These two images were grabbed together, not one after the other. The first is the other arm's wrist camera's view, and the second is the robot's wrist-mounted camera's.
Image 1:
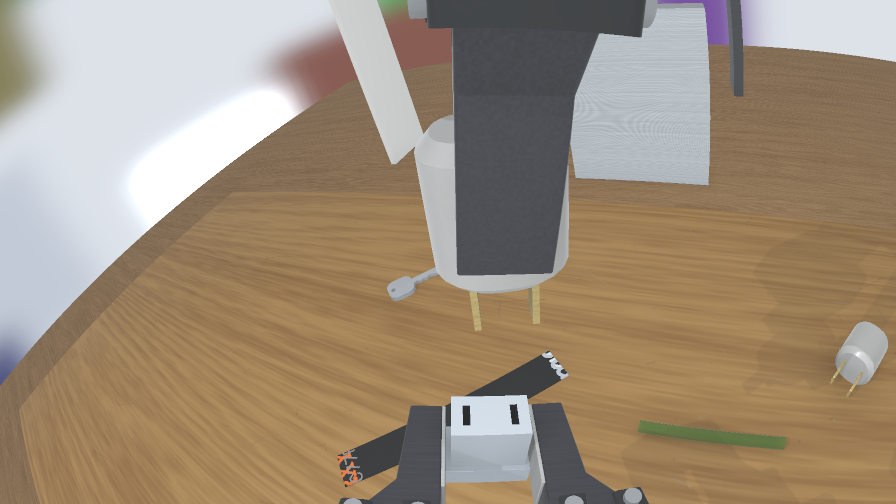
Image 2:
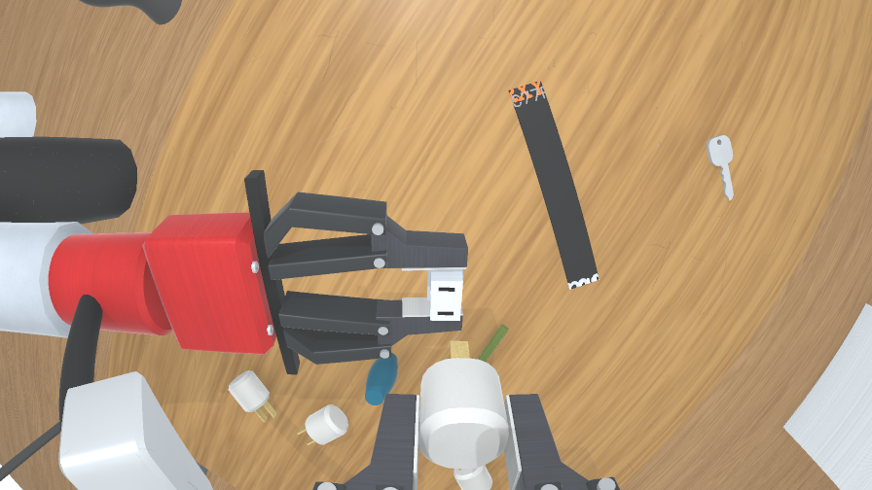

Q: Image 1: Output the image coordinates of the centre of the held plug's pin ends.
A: [506, 318]
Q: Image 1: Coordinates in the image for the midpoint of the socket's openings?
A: [490, 414]
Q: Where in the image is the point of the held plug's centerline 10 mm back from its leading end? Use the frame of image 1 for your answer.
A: [503, 283]
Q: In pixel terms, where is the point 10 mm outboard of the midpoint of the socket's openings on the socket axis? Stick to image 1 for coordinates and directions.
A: [493, 391]
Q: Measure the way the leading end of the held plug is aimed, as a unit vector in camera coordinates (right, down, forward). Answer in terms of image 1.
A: [0.14, 0.84, 0.53]
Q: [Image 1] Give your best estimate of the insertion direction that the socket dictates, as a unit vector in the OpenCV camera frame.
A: [0.00, 0.85, 0.52]
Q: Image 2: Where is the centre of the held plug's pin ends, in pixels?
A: [458, 356]
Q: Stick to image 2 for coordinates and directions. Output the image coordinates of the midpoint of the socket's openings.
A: [446, 301]
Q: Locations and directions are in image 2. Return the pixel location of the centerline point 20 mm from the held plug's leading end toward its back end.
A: [460, 392]
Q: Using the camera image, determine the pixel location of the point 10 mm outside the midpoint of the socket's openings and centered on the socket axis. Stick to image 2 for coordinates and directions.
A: [446, 316]
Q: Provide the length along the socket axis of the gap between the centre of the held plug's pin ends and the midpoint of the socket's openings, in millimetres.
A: 30.9
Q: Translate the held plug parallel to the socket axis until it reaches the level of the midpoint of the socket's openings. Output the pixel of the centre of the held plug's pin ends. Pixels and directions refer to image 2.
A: [454, 305]
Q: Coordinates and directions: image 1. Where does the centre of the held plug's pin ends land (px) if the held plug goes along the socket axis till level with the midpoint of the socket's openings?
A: [496, 404]
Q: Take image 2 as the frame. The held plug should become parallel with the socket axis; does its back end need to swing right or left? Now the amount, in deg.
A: 0°
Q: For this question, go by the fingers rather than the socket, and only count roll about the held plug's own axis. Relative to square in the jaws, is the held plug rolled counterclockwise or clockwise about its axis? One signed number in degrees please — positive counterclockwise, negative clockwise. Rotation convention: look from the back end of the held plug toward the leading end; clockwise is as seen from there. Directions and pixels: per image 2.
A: 0
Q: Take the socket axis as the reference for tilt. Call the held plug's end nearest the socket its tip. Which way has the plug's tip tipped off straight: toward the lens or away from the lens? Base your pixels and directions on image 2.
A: Away from the lens, by 8°.
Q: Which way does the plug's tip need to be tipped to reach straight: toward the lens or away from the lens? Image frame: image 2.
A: Toward the lens, by 8°.
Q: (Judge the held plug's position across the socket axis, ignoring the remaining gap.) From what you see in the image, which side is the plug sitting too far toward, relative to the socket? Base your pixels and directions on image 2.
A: The right
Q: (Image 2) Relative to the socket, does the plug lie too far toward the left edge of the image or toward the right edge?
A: It lies too far toward the right edge.
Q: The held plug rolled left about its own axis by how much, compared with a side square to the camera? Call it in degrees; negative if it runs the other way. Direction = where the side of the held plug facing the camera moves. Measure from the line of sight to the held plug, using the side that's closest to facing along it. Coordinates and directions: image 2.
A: -6
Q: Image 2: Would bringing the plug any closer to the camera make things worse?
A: No
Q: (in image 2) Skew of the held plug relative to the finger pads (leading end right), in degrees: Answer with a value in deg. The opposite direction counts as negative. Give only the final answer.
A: 1
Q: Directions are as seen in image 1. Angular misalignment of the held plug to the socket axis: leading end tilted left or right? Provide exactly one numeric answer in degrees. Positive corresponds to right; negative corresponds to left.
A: 8
